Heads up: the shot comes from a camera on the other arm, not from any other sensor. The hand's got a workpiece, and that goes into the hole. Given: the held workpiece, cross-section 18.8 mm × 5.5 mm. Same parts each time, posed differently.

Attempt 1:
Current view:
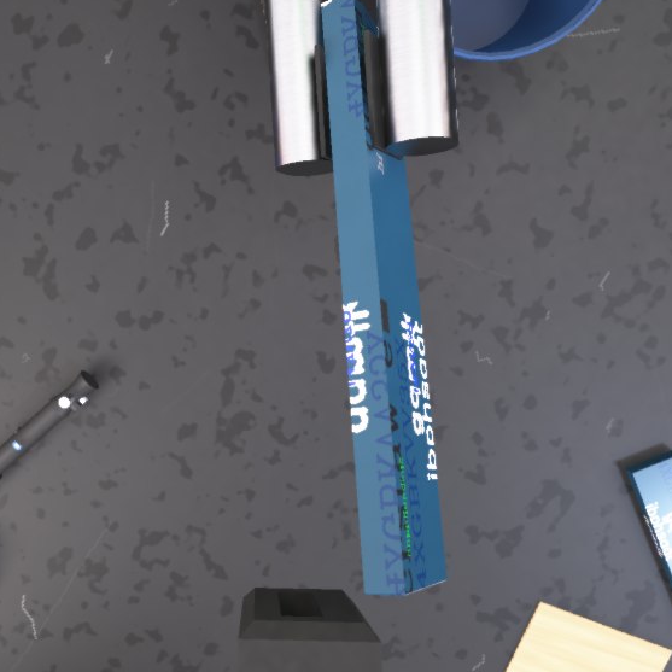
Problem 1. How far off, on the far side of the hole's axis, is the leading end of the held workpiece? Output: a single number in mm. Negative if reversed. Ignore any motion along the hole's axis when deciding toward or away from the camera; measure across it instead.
-6.1
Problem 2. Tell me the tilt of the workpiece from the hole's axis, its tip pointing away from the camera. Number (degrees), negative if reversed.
-3
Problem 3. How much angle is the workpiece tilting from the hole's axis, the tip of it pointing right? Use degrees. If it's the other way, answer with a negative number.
4
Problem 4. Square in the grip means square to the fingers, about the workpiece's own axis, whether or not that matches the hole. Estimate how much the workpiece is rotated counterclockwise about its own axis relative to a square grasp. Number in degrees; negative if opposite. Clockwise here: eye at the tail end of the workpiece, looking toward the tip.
0
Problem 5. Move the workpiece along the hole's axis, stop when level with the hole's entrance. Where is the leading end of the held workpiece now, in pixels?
(409, 616)
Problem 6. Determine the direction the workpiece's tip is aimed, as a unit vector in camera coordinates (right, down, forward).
[0.04, 0.97, -0.23]

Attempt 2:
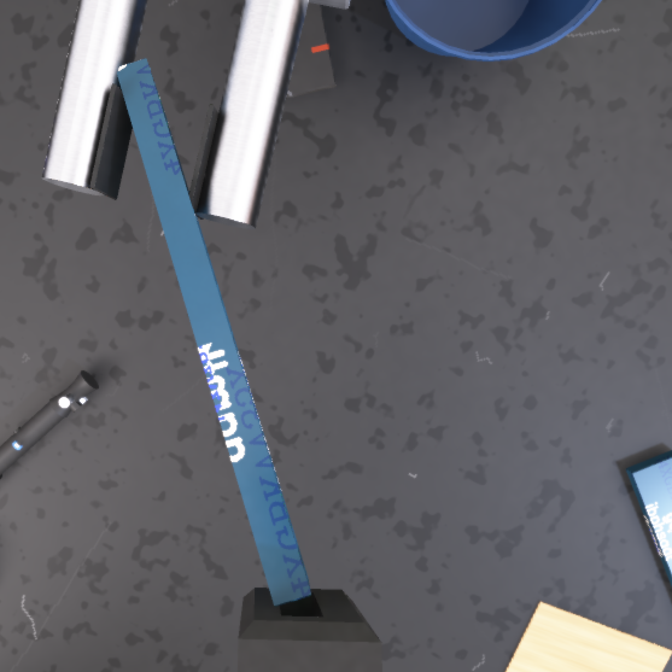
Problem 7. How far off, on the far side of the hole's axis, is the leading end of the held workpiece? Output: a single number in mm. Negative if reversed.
3.0
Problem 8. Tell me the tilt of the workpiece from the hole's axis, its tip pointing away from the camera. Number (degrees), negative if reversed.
-1
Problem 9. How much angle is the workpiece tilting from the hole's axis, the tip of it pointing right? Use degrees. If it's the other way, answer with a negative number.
18
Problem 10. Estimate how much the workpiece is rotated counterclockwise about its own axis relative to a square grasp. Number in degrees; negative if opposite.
-1
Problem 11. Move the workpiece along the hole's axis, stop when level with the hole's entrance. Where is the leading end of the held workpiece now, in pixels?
(292, 599)
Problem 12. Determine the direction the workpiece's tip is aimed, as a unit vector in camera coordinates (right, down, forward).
[0.29, 0.93, -0.21]

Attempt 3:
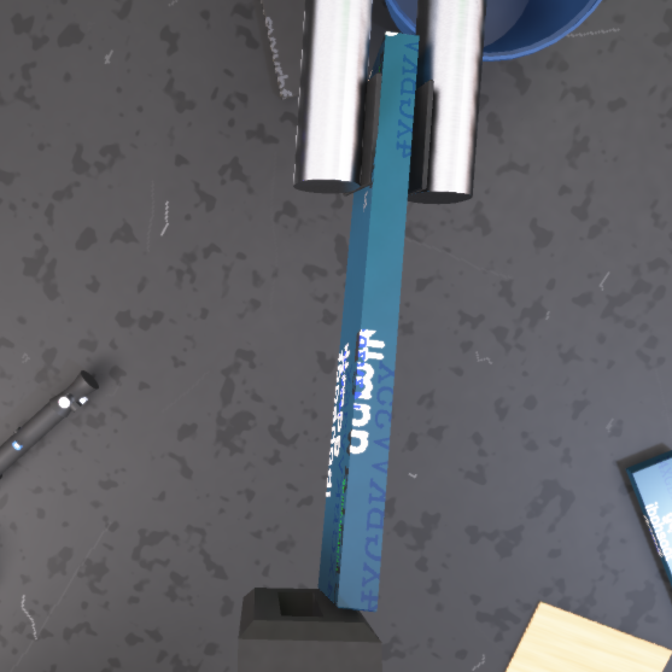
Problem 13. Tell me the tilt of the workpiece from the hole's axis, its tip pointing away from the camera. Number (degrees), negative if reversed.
-3
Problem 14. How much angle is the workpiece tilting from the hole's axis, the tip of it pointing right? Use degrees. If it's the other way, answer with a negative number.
-5
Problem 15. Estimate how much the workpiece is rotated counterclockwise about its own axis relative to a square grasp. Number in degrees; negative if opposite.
-10
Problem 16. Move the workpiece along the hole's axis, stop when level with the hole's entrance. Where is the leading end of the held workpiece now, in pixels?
(344, 604)
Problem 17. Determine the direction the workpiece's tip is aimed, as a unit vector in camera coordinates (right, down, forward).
[-0.12, 0.97, -0.21]

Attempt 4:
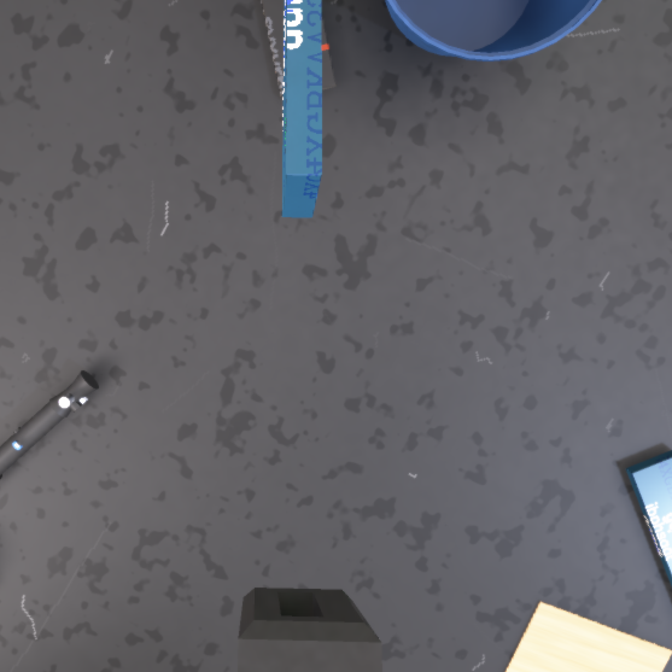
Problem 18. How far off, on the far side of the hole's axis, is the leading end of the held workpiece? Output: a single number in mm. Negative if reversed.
0.0
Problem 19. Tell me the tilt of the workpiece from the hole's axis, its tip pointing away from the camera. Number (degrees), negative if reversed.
0
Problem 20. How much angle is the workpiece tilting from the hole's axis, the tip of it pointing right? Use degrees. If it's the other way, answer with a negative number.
0
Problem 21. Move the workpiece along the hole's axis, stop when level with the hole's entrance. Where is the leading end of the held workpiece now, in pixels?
(298, 603)
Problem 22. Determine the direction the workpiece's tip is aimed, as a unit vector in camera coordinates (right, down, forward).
[-0.02, 0.98, -0.17]

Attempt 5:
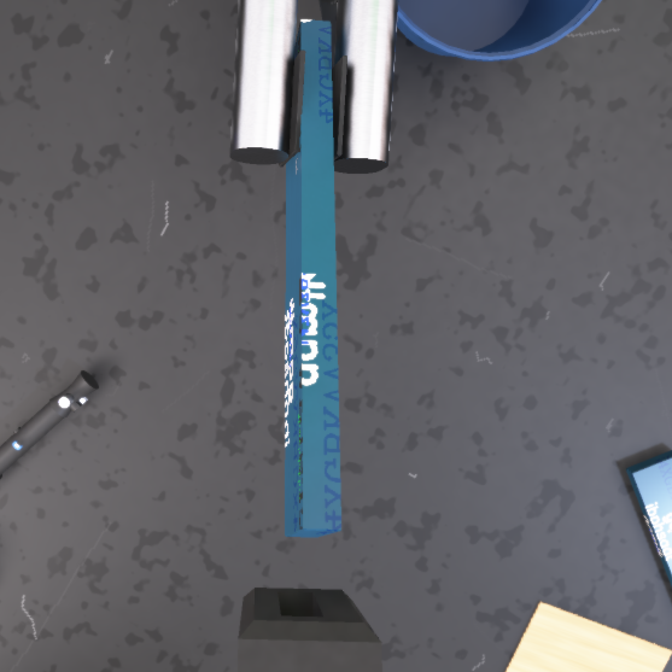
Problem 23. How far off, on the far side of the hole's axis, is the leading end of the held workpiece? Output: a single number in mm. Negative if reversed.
0.8
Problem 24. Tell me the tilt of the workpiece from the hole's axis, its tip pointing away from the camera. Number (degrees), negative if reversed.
-8
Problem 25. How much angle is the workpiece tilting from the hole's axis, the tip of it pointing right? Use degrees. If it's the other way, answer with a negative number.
0
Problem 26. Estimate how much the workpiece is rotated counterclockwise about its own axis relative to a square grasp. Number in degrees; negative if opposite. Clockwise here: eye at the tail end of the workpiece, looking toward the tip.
-6
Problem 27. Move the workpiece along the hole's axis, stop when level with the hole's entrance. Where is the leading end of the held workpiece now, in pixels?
(310, 602)
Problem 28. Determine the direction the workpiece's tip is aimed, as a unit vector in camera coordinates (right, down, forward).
[-0.02, 0.95, -0.31]

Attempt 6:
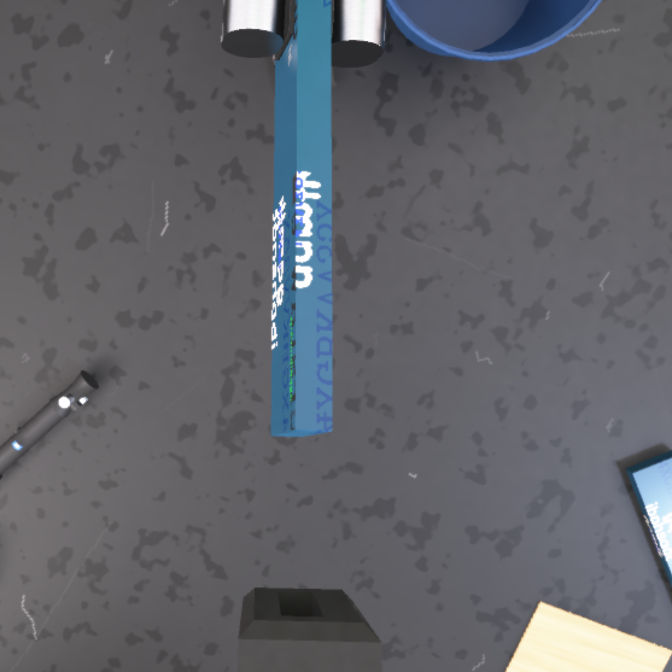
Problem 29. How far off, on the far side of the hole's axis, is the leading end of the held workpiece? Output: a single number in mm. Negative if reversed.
0.0
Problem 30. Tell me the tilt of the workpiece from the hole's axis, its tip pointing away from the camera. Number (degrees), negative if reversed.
0
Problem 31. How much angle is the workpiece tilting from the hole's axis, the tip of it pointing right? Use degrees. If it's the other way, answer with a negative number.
0
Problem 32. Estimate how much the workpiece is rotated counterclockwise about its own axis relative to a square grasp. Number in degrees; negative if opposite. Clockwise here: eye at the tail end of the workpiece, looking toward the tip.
0
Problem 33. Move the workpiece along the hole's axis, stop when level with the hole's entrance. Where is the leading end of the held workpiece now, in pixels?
(298, 603)
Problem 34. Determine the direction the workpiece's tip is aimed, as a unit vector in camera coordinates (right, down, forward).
[-0.02, 0.98, -0.17]

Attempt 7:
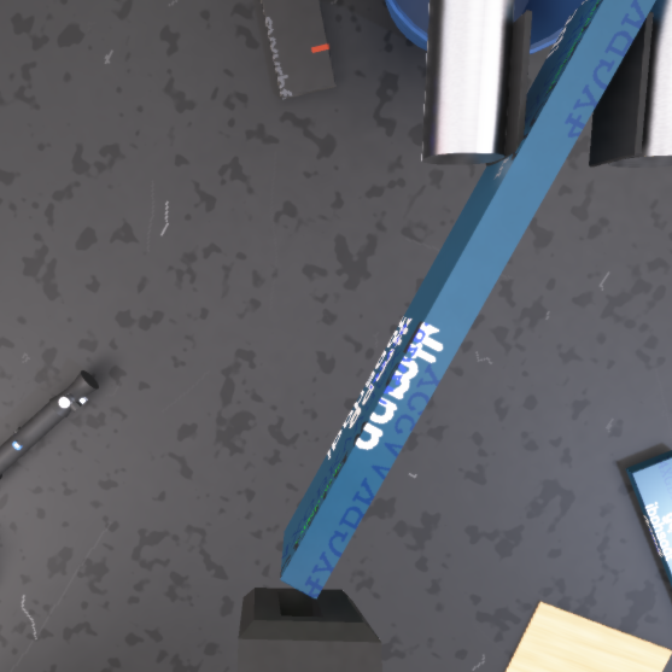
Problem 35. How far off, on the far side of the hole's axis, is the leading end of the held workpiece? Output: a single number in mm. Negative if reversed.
-2.9
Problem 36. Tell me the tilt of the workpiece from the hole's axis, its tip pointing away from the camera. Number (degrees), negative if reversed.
15
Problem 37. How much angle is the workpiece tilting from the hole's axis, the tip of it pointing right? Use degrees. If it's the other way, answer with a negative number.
-28
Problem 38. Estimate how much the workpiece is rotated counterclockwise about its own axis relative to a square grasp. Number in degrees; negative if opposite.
-4
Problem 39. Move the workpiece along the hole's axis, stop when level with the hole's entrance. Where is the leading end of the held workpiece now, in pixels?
(298, 606)
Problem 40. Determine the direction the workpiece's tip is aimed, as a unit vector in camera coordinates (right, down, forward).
[-0.47, 0.88, 0.11]

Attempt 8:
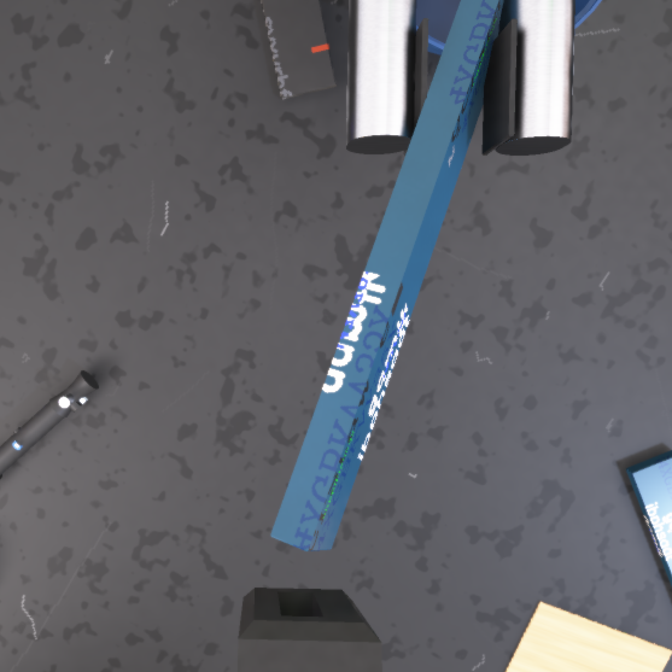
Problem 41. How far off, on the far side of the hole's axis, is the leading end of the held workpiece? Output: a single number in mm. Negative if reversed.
-4.6
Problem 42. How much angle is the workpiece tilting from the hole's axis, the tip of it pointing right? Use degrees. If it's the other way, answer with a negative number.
-19
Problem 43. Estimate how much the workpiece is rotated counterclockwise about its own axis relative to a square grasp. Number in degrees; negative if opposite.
-16
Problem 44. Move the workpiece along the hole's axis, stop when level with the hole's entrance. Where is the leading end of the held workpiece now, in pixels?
(302, 609)
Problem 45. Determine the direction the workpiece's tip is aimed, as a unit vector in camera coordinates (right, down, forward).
[-0.35, 0.92, -0.15]
